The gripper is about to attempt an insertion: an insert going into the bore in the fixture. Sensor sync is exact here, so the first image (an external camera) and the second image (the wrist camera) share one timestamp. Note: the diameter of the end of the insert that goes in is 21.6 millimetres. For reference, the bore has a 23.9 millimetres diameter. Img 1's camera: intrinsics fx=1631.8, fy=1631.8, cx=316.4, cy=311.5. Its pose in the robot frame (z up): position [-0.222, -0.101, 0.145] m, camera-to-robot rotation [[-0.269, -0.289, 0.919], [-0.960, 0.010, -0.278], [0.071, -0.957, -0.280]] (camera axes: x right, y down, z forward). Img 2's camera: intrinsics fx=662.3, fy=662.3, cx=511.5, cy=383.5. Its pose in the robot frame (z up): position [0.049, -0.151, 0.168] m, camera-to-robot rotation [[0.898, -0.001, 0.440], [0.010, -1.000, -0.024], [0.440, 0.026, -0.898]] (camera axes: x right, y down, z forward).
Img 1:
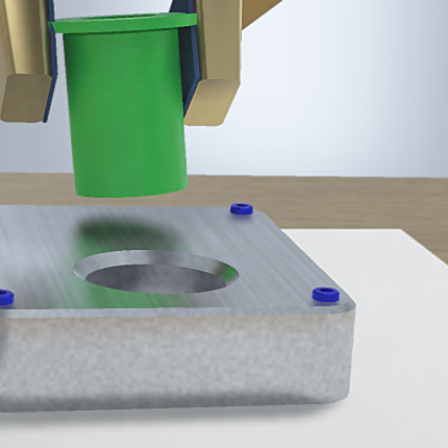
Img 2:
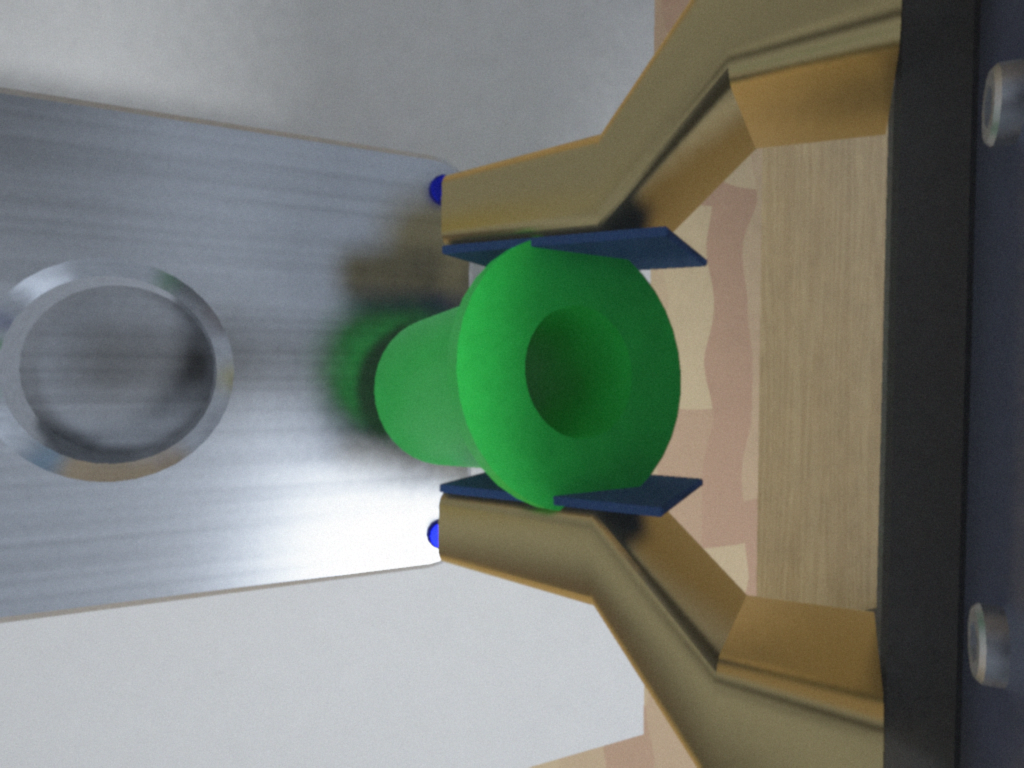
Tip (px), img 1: (131, 189)
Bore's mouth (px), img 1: (156, 271)
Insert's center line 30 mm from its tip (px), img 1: (120, 31)
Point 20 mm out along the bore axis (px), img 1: (161, 154)
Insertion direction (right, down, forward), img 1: [-0.07, 0.96, 0.28]
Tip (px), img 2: (445, 390)
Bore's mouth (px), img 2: (112, 370)
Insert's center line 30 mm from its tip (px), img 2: (566, 373)
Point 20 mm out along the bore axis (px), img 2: (92, 372)
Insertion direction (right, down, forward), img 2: [-0.44, -0.03, 0.90]
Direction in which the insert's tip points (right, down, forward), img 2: [-0.52, 0.07, 0.85]
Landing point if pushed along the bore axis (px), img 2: (434, 389)
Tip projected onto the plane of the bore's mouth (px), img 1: (130, 212)
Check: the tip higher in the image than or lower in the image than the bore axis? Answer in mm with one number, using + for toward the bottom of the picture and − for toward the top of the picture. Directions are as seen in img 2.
3
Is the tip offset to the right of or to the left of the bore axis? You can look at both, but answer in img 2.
Right
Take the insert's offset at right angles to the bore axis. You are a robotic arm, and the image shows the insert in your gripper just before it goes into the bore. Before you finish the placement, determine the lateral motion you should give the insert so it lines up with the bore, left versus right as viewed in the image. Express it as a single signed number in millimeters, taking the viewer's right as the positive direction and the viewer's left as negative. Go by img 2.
-42 mm
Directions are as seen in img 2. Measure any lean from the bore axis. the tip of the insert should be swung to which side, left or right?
right
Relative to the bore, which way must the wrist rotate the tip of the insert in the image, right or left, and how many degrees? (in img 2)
Right, 5.5 degrees
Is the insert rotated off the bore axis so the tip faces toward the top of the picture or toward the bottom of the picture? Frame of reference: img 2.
Down
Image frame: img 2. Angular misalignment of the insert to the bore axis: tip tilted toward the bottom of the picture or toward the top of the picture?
Down
